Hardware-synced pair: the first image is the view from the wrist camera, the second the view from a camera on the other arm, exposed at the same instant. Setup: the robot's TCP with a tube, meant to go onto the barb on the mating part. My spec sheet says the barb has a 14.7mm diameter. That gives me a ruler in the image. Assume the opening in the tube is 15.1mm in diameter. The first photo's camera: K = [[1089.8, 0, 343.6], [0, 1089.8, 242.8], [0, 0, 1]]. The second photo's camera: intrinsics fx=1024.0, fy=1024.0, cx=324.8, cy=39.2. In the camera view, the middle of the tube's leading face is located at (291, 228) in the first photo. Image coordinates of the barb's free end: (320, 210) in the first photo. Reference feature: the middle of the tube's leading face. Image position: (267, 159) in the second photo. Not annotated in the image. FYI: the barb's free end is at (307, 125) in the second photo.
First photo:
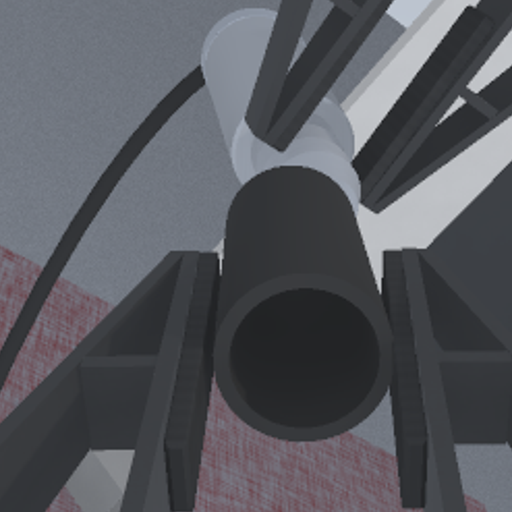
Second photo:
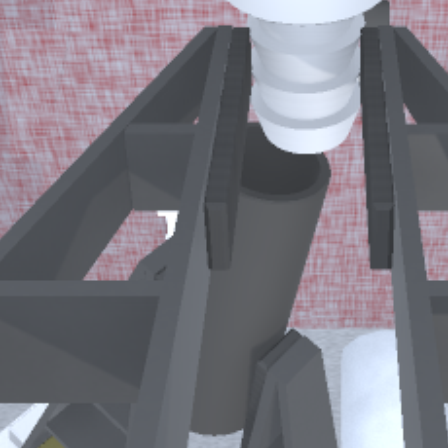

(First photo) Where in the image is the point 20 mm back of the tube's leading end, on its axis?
(295, 273)
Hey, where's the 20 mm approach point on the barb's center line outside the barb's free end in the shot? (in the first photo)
(350, 276)
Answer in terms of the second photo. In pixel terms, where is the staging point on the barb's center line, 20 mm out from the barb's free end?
(308, 234)
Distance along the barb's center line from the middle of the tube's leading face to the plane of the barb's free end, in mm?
8 mm
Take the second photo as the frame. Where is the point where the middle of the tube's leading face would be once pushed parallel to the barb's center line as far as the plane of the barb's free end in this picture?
(265, 115)
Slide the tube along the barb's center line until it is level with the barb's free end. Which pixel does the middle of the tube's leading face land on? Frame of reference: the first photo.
(282, 204)
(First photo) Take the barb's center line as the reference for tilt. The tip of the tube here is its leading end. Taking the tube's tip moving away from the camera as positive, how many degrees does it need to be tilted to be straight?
-13.3°
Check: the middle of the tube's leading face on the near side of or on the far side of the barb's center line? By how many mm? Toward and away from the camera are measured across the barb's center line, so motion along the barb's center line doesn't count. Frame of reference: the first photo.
4 mm to the near side
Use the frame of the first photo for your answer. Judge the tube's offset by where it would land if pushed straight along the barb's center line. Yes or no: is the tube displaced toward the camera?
Yes
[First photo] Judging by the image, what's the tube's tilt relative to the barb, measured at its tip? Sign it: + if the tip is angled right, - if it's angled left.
3.7°
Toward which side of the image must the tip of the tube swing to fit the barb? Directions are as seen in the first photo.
Left
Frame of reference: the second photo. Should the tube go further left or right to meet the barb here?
right
